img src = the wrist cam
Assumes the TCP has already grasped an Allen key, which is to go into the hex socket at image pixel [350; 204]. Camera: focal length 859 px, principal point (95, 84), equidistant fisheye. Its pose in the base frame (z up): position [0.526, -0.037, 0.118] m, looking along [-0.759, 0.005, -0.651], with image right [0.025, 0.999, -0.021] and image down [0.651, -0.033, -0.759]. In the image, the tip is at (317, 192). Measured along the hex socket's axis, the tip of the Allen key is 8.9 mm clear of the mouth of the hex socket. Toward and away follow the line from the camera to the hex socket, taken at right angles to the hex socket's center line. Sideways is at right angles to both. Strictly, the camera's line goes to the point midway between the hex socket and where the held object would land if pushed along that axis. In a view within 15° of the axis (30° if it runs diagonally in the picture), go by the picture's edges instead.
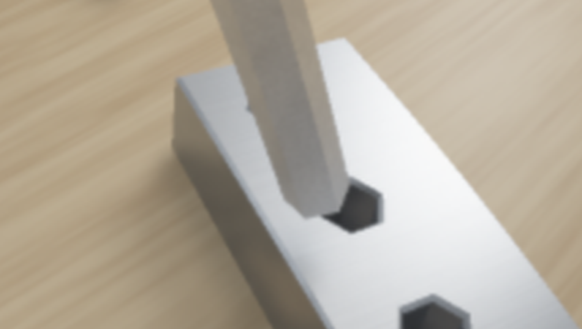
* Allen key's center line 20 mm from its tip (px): (292, 108)
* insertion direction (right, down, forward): [0.02, 0.76, 0.65]
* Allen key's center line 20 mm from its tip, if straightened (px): (340, 88)
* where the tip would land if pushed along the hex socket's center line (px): (307, 232)
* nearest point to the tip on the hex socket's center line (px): (361, 164)
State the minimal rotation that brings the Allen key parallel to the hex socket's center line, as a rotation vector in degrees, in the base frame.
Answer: [-20, -6, 0]
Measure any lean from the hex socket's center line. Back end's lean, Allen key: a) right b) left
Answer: b
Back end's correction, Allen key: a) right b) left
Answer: a
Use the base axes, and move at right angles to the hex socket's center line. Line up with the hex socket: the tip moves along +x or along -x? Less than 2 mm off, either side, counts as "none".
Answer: -x
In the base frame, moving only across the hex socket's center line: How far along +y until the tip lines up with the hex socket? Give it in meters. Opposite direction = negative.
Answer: 0.0081
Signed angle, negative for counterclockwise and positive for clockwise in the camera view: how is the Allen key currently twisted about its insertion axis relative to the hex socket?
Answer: 18°
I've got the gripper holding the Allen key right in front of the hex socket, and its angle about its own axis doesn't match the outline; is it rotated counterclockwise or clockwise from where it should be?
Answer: It's rotated 18° clockwise from where it should be.
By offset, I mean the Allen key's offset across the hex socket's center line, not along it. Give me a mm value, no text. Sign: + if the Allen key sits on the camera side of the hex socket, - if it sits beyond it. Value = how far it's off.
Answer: 7.9
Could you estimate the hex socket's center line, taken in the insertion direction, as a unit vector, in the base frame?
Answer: [0.00, 0.00, -1.00]
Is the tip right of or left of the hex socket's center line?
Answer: left
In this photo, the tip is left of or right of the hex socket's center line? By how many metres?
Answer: 0.0054 m left
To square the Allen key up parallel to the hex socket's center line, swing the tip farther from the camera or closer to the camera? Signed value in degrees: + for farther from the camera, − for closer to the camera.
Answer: -14
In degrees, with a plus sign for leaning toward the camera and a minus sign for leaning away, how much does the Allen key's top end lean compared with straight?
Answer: +14°
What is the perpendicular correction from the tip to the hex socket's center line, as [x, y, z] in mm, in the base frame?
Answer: [-5.1, 8.1, 0.0]
